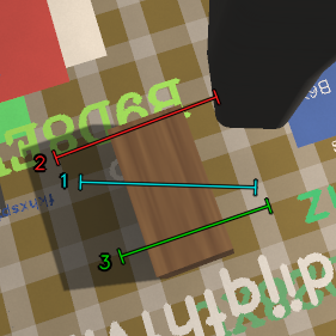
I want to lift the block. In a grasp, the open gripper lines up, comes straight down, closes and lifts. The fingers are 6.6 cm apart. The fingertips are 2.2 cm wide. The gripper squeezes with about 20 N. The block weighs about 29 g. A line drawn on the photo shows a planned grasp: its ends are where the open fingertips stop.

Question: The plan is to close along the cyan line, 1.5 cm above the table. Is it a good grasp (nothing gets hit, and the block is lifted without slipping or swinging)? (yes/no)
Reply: yes
